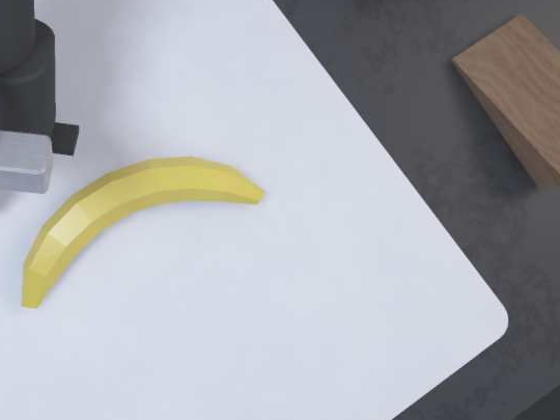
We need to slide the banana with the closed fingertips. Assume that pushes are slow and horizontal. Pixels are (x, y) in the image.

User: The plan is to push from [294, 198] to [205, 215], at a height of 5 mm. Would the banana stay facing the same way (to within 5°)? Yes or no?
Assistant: Yes
